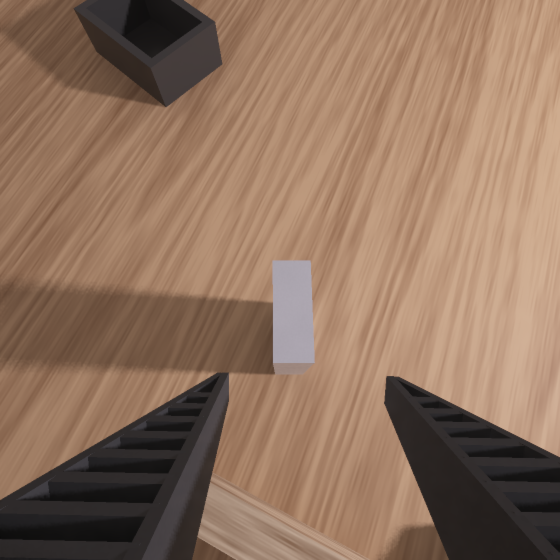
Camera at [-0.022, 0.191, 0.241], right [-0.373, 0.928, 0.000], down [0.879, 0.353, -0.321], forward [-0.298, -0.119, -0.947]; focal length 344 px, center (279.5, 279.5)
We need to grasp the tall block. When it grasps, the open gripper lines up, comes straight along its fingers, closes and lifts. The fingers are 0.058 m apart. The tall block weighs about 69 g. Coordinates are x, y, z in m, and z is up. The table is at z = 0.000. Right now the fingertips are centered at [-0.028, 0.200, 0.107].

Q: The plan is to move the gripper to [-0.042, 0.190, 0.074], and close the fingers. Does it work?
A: Yes.

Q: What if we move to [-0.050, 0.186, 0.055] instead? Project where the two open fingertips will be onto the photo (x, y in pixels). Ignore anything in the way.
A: [236, 340] and [343, 342]

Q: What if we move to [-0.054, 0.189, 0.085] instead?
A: [237, 325] and [364, 327]

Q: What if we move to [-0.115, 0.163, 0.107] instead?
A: [235, 172] and [361, 174]

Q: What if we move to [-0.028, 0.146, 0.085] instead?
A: [128, 341] and [256, 344]

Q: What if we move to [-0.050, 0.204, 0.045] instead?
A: [268, 354] and [372, 356]

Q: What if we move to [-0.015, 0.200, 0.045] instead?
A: [235, 413] and [344, 415]

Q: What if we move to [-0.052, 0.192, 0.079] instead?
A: [243, 332] and [366, 334]

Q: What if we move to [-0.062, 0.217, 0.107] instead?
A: [304, 319] and [451, 322]
